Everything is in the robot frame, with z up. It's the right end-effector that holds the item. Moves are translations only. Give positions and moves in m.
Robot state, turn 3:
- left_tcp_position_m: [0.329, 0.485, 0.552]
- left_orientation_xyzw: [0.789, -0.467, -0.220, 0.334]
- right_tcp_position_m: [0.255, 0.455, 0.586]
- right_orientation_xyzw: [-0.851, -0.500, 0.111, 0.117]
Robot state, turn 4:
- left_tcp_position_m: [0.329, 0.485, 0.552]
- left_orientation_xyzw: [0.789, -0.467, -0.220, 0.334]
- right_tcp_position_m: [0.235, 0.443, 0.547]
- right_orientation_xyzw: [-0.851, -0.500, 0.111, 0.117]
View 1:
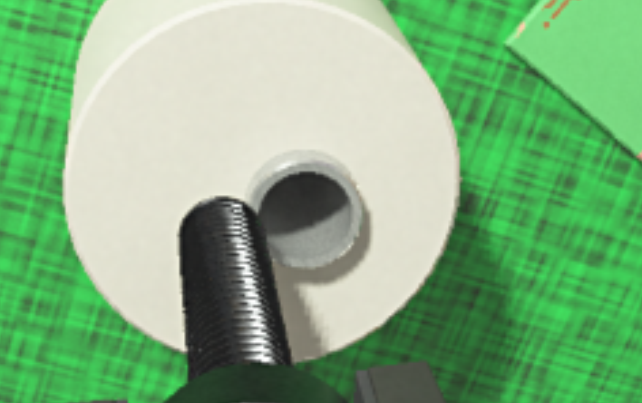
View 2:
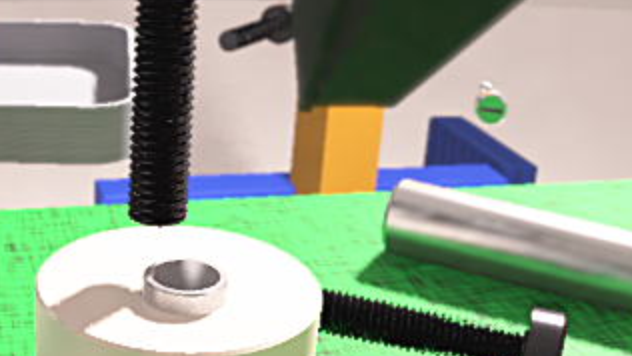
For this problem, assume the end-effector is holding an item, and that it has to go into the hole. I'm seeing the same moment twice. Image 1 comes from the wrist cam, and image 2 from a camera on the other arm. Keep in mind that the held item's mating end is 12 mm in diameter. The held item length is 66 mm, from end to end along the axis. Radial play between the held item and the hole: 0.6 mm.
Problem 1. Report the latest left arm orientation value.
[0.789, -0.467, -0.220, 0.334]
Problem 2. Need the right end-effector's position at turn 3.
[0.255, 0.455, 0.586]
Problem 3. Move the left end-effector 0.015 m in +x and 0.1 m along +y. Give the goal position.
[0.344, 0.585, 0.552]
